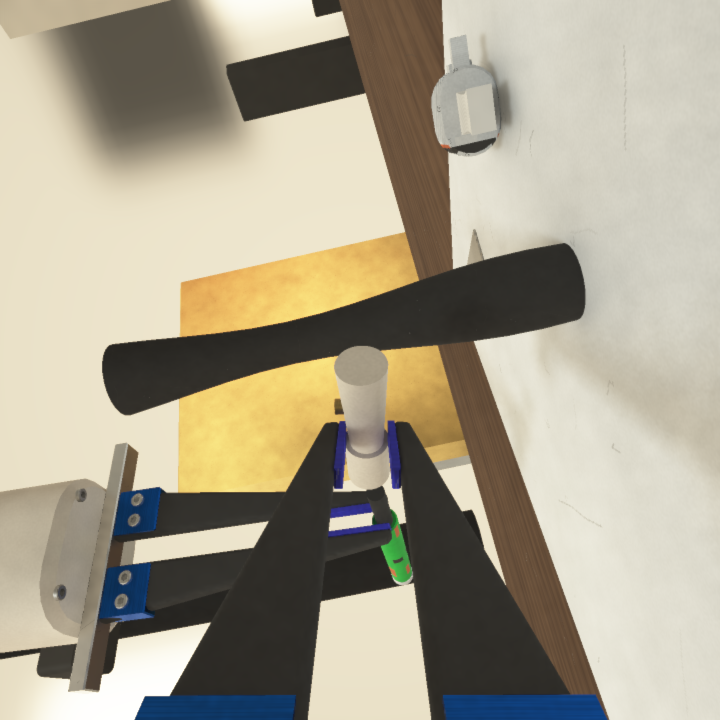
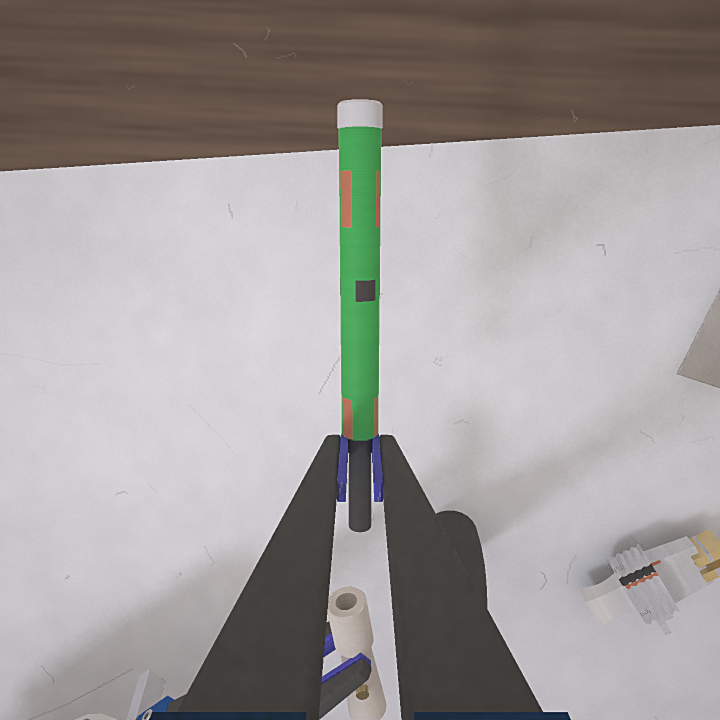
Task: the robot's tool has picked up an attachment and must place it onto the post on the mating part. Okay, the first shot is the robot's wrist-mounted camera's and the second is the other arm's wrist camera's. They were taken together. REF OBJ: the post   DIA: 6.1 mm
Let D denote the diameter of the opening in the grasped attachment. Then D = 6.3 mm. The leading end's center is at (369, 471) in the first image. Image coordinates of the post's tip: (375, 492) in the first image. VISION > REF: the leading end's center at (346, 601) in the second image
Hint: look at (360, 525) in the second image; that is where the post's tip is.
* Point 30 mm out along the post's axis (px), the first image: (362, 452)
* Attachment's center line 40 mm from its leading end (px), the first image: (362, 377)
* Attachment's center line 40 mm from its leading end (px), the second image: (365, 697)
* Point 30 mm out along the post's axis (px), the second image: (360, 617)
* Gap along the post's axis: 25.3 mm
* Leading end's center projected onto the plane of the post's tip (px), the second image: (345, 523)
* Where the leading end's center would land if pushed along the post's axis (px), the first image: (379, 503)
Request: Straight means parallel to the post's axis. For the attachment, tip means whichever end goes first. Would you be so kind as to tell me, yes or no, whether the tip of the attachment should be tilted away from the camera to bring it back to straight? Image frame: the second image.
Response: Yes
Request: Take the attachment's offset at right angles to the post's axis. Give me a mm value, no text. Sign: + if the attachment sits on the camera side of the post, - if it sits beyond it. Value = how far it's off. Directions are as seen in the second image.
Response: -1.0
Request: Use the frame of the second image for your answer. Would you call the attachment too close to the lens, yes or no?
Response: No
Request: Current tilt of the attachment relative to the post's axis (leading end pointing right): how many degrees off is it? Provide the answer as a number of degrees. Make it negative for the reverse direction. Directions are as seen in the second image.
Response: -8
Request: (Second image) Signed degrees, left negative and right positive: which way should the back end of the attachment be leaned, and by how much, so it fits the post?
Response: -8°
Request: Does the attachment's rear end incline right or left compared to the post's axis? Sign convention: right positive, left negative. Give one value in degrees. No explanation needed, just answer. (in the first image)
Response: 8
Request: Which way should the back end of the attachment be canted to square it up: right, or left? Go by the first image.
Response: It should be canted left.
